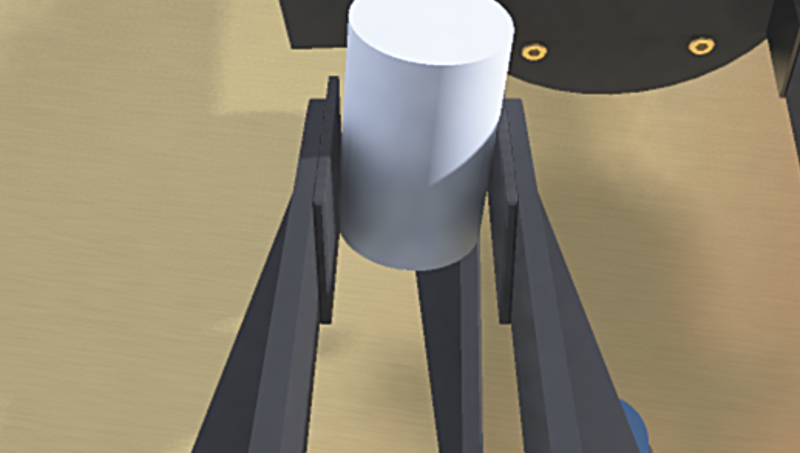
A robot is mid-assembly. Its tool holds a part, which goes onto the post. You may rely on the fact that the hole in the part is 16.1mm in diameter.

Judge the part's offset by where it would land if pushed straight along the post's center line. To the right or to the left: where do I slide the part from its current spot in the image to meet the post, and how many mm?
To the right, 26.0 mm
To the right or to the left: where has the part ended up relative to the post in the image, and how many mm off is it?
To the left, 26.0 mm
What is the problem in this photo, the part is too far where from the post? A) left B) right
A
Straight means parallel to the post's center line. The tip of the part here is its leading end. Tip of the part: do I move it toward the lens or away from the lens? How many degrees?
Away from the lens, 15°
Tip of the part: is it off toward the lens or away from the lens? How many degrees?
Toward the lens, 15°
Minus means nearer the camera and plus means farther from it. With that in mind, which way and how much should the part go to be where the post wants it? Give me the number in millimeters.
-23.2 mm
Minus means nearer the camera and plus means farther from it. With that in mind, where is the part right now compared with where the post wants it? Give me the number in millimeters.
+23.2 mm
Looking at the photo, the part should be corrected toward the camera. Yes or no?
Yes
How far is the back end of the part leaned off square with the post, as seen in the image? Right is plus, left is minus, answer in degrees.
8°
